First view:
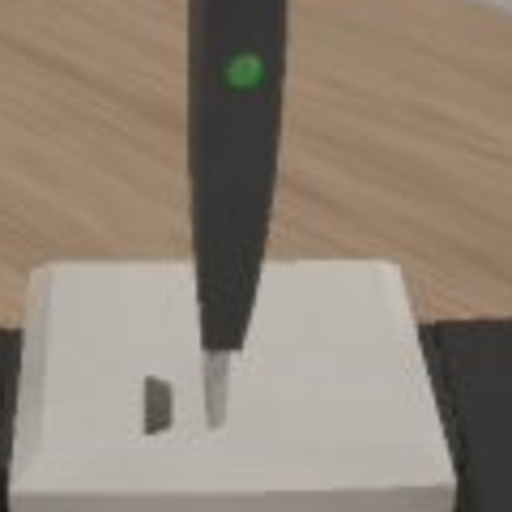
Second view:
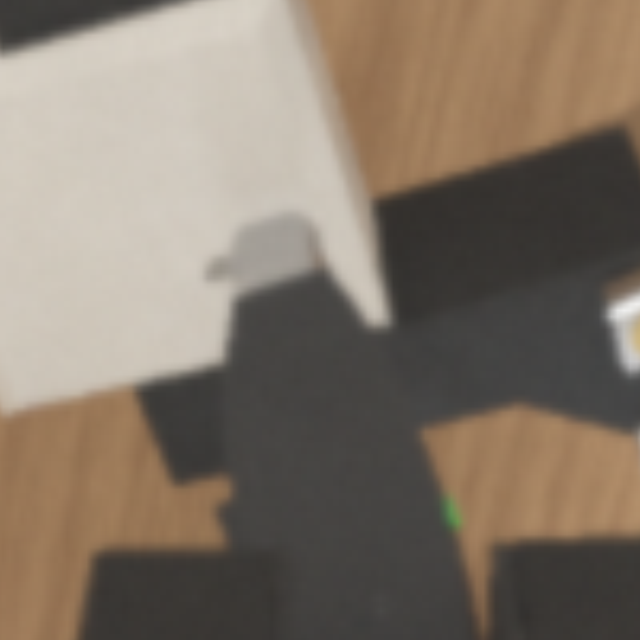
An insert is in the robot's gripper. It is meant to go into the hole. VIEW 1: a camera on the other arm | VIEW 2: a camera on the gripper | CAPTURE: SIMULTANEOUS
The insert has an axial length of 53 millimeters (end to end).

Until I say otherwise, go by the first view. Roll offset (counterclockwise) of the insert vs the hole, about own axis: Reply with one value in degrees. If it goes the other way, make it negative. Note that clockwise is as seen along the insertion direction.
2
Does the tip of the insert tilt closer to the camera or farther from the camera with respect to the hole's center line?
Farther
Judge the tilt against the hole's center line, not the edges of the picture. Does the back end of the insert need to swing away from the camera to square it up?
Yes
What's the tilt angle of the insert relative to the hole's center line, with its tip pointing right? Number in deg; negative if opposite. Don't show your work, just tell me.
-1
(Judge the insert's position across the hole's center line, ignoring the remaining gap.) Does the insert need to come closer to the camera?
No.
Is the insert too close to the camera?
Yes.
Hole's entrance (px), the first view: (158, 404)
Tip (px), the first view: (213, 405)
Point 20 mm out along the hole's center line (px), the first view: (160, 162)
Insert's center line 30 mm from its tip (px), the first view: (234, 36)
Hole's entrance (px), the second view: (252, 260)
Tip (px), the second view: (267, 225)
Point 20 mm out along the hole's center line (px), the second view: (273, 465)
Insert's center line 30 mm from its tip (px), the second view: (347, 531)
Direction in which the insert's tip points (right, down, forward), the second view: [-0.17, -0.41, 0.90]
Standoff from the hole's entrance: 0.001 m
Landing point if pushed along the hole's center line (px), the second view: (265, 212)
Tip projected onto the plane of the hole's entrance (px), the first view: (213, 421)
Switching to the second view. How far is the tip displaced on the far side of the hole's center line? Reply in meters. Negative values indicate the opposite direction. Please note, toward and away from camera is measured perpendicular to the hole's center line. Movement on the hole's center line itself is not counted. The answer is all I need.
-0.004
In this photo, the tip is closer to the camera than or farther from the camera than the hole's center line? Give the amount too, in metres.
Closer, 0.004 m
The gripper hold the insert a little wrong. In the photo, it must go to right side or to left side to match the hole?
Left side
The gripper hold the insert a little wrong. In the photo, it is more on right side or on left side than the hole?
Right side
